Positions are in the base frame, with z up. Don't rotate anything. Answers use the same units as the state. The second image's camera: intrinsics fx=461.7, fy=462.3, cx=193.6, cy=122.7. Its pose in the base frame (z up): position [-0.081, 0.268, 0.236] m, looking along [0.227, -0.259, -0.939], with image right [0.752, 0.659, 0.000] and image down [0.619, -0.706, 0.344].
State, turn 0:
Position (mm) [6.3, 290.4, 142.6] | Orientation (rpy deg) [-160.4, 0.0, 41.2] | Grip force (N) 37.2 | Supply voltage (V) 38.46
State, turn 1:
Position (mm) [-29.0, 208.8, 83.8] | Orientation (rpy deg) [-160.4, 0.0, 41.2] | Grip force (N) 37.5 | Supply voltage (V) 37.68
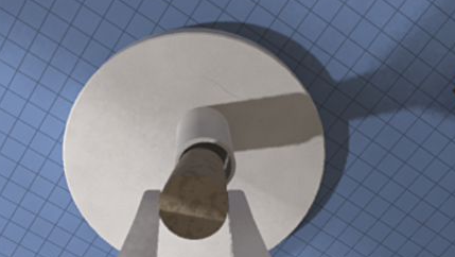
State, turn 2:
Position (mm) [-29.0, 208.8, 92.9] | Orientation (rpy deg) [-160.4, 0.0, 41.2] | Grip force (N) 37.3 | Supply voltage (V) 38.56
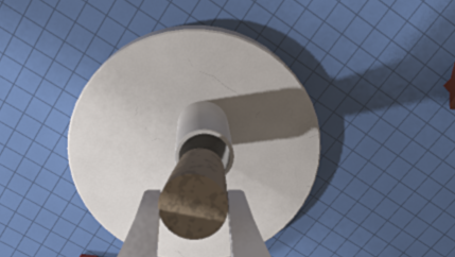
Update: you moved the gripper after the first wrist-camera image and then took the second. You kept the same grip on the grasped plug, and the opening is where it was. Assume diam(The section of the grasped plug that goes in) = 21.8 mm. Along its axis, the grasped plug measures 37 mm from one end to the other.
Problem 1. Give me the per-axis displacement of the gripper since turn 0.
[-35.3, -81.6, -49.7]
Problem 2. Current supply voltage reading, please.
38.56 V
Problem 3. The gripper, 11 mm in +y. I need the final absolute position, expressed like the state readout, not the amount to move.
[-29.0, 219.8, 92.9]
